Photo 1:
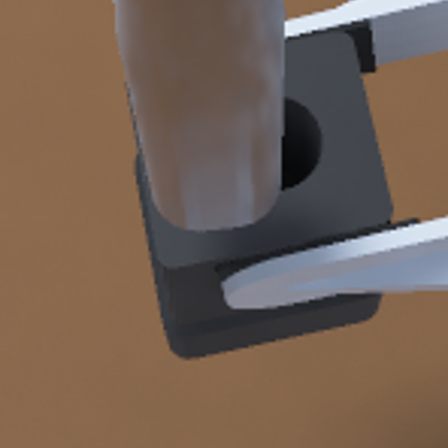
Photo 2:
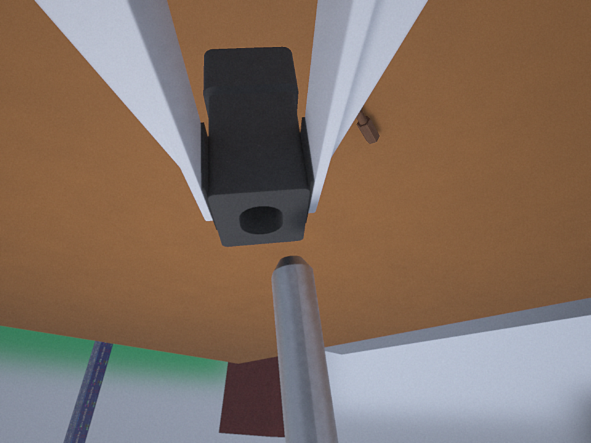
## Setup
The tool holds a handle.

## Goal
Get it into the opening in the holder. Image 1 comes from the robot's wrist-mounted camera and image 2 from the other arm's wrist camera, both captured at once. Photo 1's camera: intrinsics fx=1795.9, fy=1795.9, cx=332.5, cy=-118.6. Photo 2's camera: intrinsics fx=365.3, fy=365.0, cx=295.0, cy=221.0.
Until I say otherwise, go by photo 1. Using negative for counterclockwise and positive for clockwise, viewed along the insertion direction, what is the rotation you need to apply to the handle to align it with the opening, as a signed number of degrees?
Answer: -6°
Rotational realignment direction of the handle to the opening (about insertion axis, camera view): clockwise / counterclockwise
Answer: counterclockwise
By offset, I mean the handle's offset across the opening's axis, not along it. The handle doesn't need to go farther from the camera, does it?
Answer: Yes, it does.
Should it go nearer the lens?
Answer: No
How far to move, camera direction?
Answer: 8.3 mm away from the camera.
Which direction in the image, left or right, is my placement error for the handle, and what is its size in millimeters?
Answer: Left, 5.4 mm
